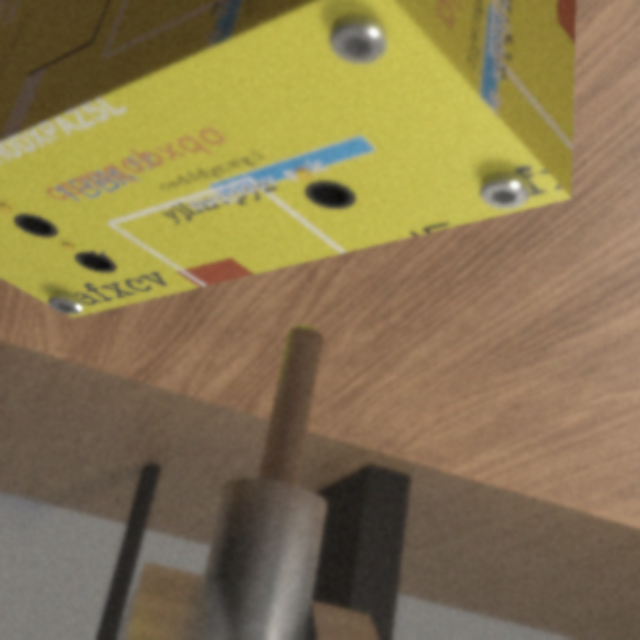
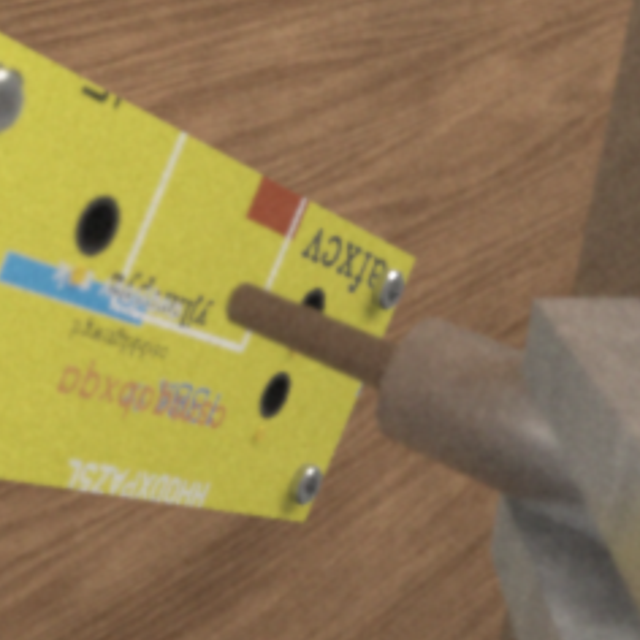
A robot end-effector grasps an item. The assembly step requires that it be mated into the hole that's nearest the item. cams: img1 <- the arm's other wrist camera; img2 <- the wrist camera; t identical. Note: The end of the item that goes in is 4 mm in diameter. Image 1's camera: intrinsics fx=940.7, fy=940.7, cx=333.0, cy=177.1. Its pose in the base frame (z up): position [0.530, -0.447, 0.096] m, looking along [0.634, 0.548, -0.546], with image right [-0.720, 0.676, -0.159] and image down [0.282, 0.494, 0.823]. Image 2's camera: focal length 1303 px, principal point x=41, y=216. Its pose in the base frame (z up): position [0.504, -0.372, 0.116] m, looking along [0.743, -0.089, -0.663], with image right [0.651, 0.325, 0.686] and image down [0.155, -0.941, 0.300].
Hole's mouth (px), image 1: x=330, y=195
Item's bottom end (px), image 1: x=306, y=330
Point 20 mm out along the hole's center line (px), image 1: x=301, y=345
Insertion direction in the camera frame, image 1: [0.16, -0.82, 0.55]
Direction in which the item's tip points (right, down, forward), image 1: [0.16, -0.82, 0.55]
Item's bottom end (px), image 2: x=235, y=300
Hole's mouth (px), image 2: x=97, y=225
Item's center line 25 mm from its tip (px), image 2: x=494, y=414
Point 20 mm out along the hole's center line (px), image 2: x=258, y=294
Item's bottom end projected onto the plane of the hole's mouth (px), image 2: x=83, y=234
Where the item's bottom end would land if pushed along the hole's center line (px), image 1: x=334, y=186

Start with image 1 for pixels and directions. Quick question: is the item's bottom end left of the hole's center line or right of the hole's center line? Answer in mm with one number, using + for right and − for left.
0.2

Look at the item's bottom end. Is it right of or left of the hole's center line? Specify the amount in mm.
Right, 0.2 mm

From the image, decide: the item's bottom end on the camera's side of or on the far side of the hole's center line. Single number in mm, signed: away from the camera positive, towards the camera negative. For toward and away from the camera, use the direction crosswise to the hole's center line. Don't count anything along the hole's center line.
-2.0

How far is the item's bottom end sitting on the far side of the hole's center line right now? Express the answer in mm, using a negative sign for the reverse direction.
-2.0
